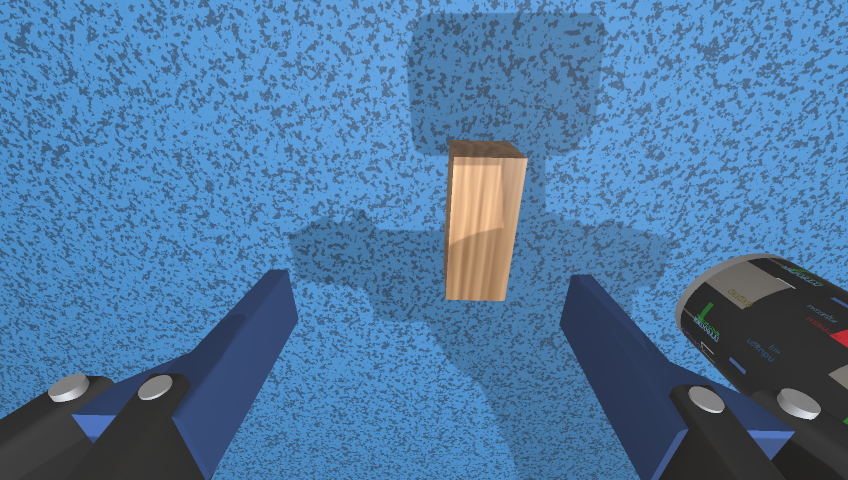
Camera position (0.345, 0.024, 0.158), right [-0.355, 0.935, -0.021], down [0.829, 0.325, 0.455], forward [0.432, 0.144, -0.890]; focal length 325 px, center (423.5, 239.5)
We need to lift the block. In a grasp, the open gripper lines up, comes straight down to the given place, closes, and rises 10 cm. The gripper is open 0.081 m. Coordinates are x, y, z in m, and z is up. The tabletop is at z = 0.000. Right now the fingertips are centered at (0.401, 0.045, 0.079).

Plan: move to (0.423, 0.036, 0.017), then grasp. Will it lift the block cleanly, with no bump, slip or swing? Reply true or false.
false
